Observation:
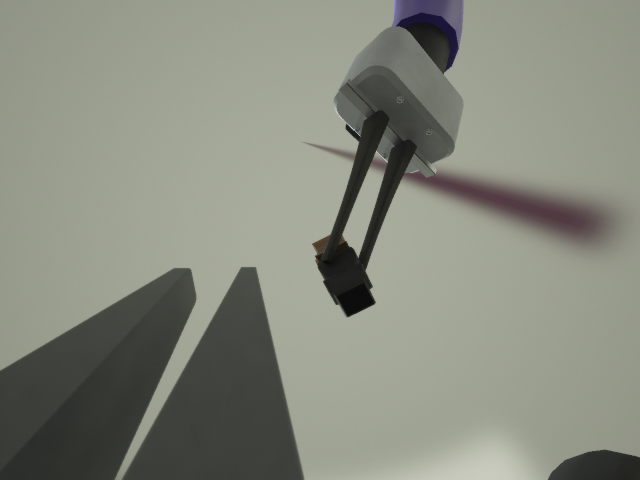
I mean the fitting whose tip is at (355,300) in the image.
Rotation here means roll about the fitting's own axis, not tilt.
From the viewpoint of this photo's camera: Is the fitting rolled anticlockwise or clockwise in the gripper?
Clockwise

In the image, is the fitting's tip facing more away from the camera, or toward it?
Toward
